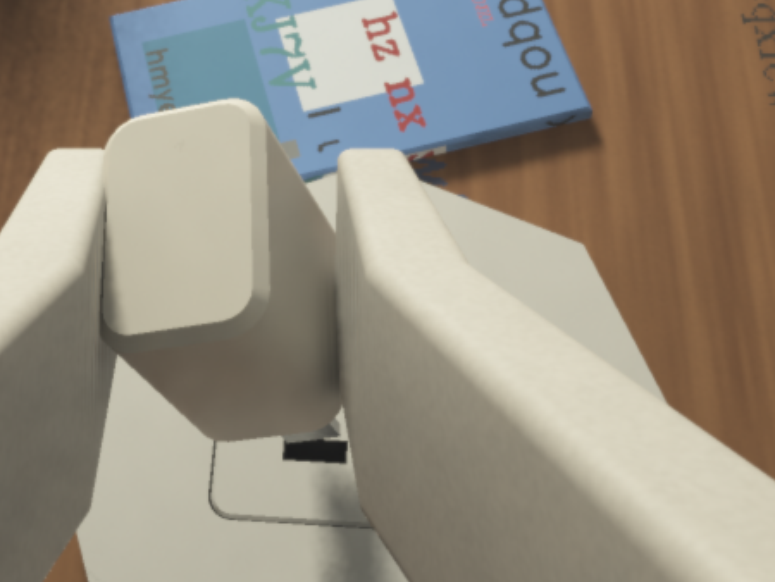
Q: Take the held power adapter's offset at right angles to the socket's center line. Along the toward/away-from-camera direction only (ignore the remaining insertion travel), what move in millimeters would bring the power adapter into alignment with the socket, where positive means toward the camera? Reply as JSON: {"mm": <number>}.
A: {"mm": -0.8}
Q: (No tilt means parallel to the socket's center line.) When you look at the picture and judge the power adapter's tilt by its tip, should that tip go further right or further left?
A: The tip should go further left.
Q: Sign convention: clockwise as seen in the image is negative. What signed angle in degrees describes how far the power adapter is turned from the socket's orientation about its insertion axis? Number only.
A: 5
